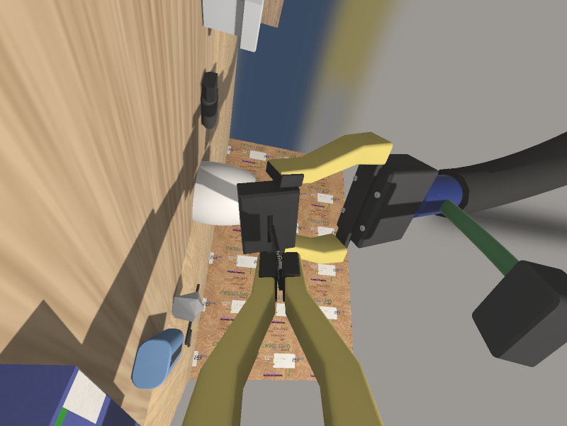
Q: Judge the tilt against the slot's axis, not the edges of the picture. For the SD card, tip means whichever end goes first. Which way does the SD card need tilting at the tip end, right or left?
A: Left
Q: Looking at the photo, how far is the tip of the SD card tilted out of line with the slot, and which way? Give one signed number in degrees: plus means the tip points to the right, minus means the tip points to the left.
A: 2°
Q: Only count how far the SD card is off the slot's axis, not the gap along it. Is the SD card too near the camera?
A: Yes
